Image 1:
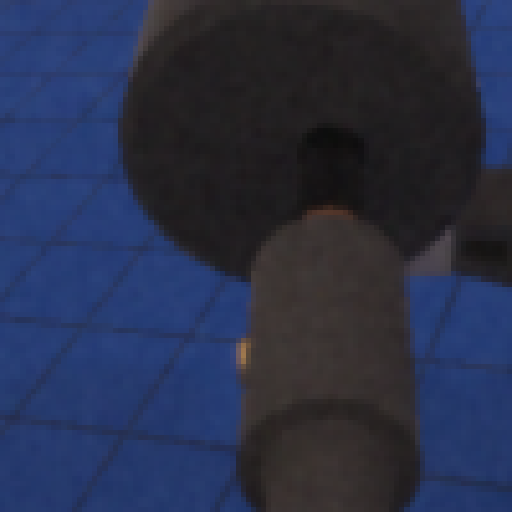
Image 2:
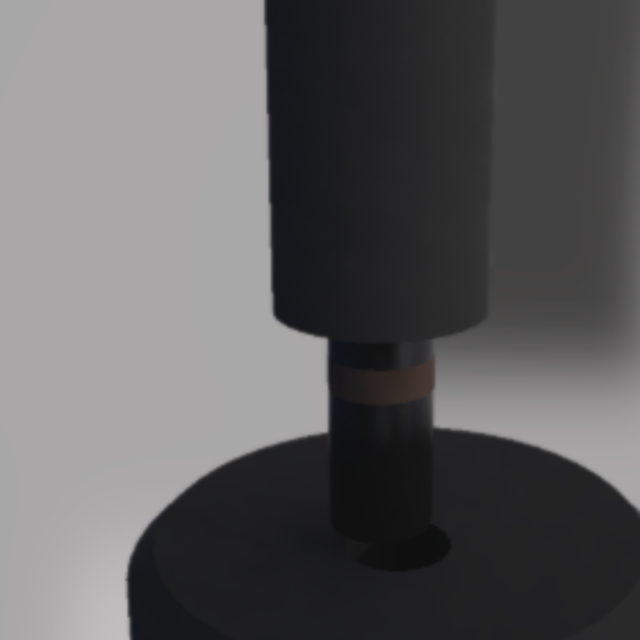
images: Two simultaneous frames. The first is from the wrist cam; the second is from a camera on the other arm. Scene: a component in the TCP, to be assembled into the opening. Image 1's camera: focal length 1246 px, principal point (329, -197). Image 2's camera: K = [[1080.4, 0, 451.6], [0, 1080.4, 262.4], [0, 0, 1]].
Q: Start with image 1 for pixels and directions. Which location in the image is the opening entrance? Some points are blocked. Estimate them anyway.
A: (331, 154)

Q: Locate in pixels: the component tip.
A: (329, 174)

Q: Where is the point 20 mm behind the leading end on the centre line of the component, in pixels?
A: (329, 308)

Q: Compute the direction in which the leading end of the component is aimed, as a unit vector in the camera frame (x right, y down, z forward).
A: [0.00, -0.34, 0.94]

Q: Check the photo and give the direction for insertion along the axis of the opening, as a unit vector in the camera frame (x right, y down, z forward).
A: [0.00, -0.34, 0.94]

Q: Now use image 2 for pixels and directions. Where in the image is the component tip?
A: (381, 519)

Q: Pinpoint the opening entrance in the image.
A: (398, 543)

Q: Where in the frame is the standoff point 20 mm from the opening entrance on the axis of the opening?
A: (400, 279)

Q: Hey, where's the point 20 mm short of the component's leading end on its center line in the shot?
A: (381, 252)

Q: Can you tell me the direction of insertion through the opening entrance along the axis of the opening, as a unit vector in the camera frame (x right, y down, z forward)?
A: [-0.02, 0.97, 0.25]

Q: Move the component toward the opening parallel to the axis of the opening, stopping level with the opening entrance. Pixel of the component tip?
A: (380, 541)

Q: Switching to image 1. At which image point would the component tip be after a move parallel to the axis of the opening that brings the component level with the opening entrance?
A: (329, 164)
